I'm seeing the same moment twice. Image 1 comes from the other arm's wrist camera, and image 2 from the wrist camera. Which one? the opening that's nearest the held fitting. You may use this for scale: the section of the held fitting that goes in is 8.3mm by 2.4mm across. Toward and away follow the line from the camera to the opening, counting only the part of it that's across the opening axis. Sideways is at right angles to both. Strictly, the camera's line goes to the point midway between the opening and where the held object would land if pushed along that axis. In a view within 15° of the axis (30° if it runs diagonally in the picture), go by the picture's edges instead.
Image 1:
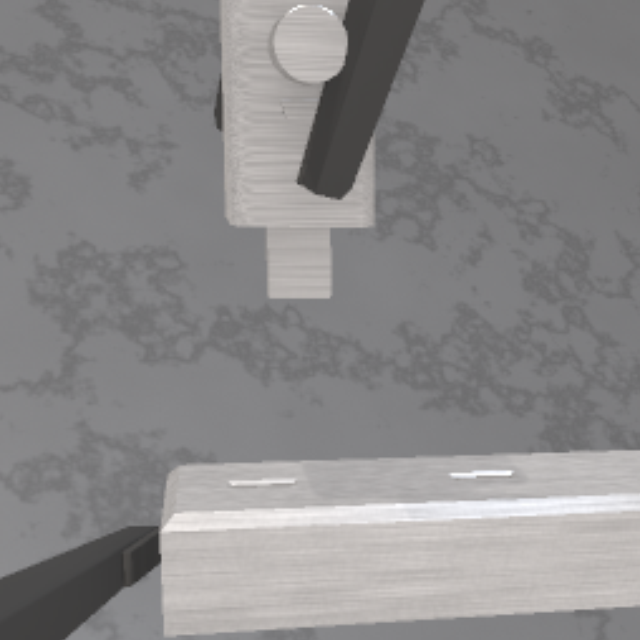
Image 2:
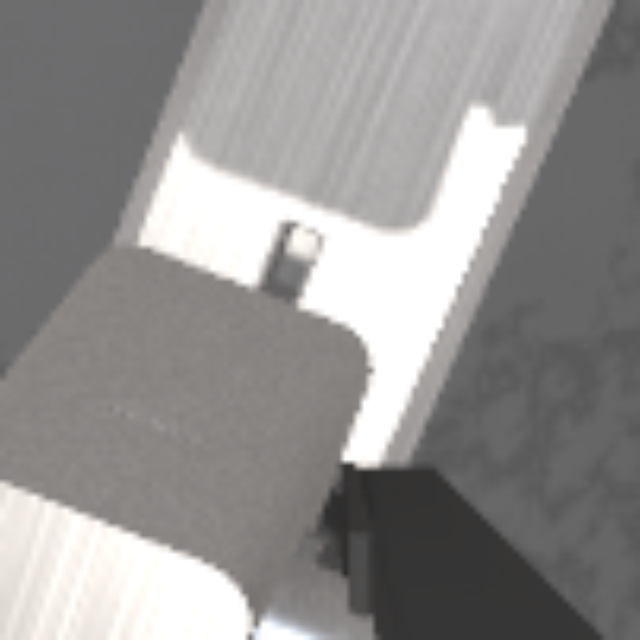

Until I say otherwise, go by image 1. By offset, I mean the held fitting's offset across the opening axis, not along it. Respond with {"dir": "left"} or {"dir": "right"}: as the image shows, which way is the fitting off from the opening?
{"dir": "right"}

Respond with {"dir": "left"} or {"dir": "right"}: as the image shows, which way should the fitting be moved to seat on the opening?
{"dir": "left"}
